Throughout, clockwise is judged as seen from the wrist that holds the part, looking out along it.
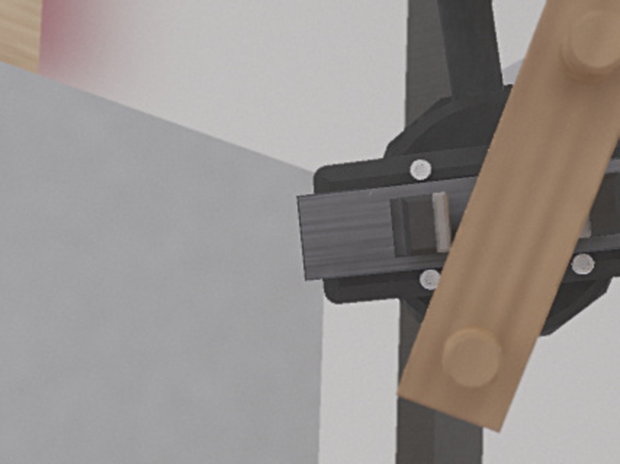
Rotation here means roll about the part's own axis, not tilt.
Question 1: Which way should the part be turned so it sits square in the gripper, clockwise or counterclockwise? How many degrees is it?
Clockwise, 26 degrees
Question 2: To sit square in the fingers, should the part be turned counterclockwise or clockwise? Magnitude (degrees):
Clockwise, 26 degrees
